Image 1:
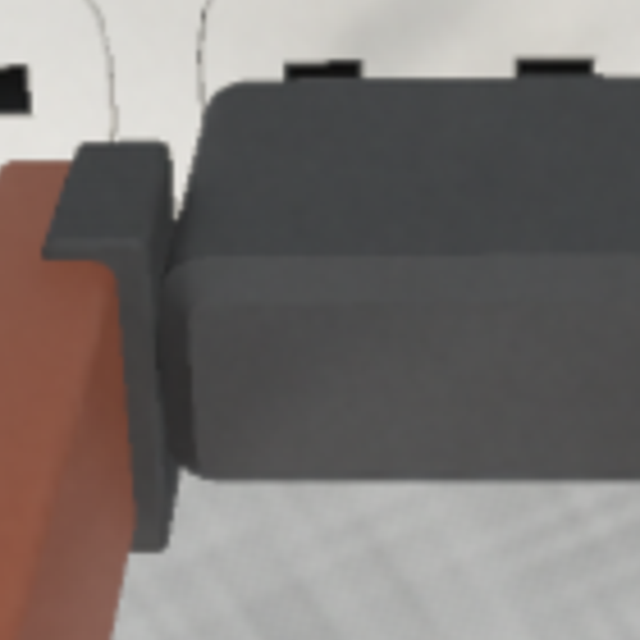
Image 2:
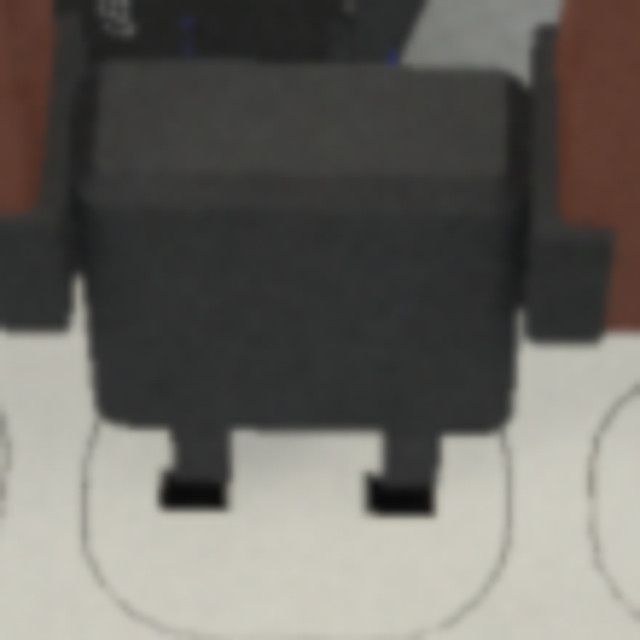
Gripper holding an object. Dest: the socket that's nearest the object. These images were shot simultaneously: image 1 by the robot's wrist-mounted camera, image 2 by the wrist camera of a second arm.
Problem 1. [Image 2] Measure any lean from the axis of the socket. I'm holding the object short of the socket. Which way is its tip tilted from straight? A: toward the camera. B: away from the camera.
A
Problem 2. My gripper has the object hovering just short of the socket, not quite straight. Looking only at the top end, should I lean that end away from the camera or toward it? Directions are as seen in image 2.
Toward the camera.
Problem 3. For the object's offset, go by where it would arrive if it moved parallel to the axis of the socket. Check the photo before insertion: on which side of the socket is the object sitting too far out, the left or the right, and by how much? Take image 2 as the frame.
The right, 1.1 mm
